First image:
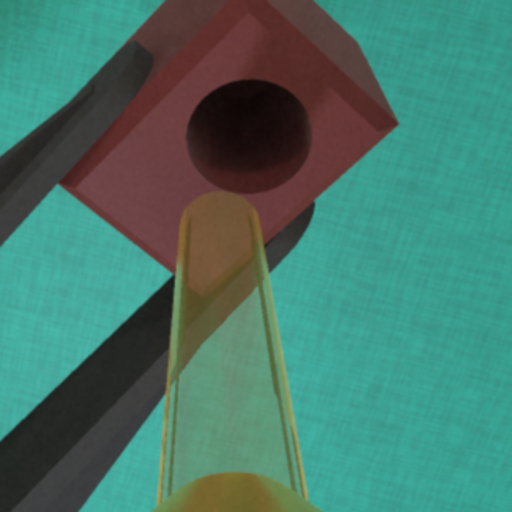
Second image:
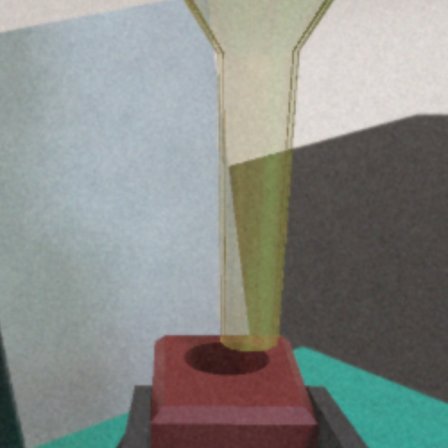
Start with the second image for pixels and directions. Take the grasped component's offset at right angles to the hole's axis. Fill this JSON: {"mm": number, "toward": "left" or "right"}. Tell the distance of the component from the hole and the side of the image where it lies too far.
{"mm": 3.8, "toward": "right"}

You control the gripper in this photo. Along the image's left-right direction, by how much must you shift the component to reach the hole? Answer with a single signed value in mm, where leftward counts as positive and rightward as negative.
+3.8 mm

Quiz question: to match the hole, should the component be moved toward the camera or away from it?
Away from it

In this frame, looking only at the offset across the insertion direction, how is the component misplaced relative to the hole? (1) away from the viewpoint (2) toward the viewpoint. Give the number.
2

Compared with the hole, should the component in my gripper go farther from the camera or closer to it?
It should go farther from the camera.
